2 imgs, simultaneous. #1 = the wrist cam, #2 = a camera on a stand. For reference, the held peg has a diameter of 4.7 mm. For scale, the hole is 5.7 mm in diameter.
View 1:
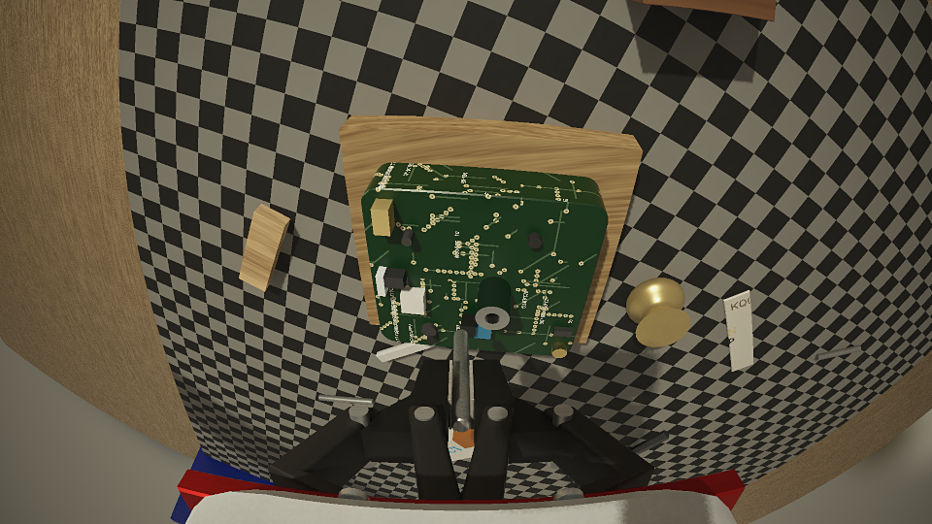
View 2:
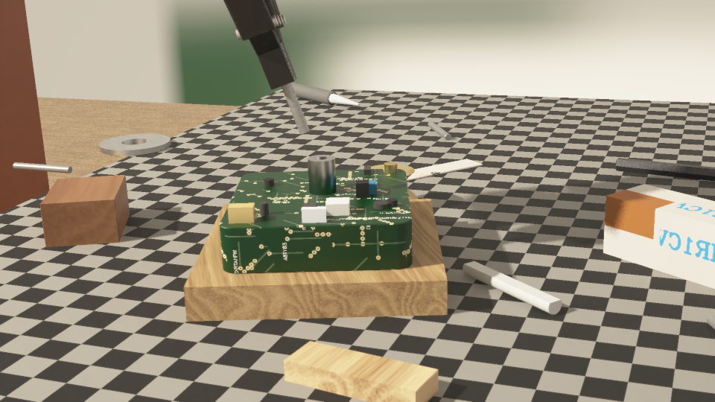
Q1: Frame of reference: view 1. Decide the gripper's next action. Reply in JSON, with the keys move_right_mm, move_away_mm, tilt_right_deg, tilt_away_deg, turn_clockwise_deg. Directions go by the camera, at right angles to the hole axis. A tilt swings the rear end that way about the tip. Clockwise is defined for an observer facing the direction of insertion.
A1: {"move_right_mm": 10.2, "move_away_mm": 5.8, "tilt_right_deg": -5, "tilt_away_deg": 19, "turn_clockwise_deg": 0}
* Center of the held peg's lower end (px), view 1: (461, 334)
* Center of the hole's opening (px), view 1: (492, 318)
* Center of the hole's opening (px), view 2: (321, 158)
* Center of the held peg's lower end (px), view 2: (305, 133)
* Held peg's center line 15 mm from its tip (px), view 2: (293, 101)
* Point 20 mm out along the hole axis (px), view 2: (319, 115)
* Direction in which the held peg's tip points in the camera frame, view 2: [0.35, 0.92, 0.18]
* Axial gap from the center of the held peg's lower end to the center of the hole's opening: 14.3 mm
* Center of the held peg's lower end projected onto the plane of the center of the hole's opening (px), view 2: (306, 164)
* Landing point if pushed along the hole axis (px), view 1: (465, 304)
